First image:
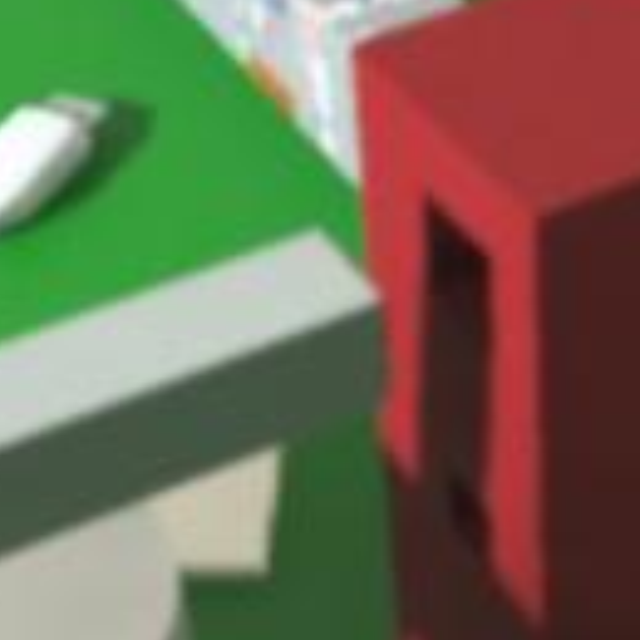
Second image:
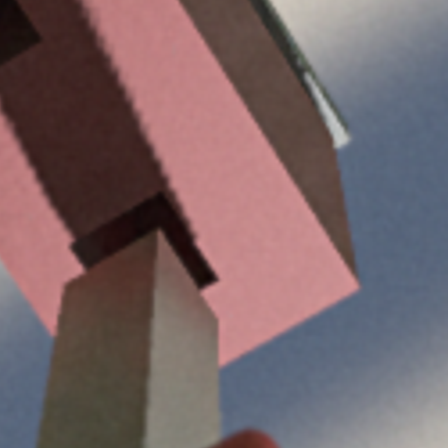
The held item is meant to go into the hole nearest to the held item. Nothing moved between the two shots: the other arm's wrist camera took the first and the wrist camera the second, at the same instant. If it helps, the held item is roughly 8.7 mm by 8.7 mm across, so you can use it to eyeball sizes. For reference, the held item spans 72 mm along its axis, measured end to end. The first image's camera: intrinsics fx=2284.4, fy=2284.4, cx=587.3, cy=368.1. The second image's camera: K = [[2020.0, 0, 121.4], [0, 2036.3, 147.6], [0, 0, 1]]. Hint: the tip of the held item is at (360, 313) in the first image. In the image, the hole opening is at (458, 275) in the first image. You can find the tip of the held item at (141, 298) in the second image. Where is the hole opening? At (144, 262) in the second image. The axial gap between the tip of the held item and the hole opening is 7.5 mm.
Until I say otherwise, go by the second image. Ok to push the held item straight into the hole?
Yes. It's lined up and straight, so guide it straight in.
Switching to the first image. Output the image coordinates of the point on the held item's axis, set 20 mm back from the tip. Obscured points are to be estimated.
(78, 421)
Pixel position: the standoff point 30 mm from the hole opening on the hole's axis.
(42, 438)
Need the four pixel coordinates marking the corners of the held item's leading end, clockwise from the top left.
(329, 237), (385, 298), (392, 389), (337, 326)
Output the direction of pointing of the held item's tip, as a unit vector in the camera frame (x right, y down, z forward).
[0.84, -0.35, 0.41]
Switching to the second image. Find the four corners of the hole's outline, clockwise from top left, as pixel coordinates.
(67, 245), (161, 190), (220, 280), (126, 333)
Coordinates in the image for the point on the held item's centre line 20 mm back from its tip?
(132, 411)
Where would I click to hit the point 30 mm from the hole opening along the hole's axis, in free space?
(128, 427)
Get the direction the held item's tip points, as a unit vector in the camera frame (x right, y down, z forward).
[0.04, -0.31, 0.95]
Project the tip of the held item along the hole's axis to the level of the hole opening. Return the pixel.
(144, 263)
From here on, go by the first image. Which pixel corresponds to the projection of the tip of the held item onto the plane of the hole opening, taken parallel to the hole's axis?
(458, 274)
